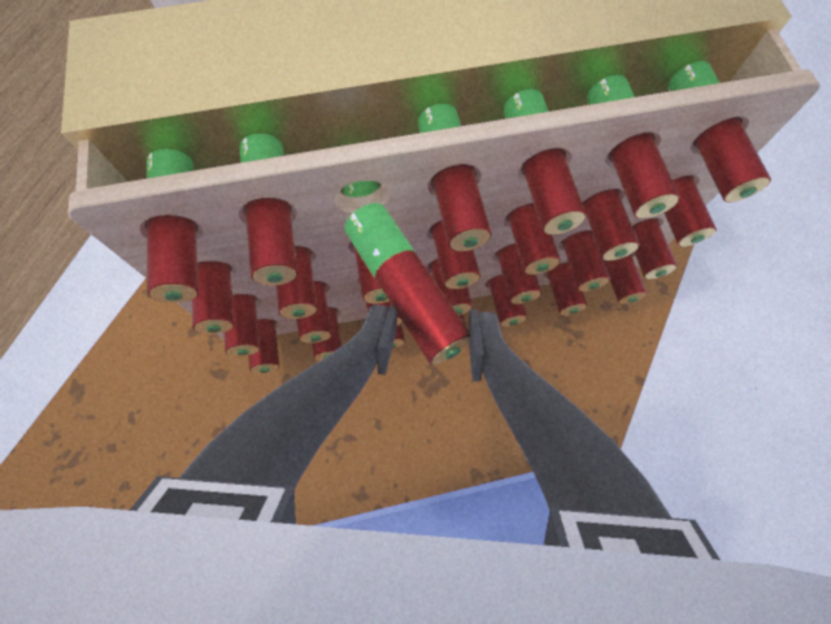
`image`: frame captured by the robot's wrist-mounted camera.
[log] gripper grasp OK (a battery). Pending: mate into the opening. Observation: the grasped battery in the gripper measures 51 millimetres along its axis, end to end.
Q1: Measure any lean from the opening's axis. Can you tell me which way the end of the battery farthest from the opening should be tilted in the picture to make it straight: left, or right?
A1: Left
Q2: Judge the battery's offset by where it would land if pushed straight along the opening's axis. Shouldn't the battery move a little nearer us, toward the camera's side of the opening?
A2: No
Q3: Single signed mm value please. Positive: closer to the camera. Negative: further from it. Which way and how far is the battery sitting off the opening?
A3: 6.6
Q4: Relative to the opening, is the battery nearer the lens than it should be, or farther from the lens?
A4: Nearer
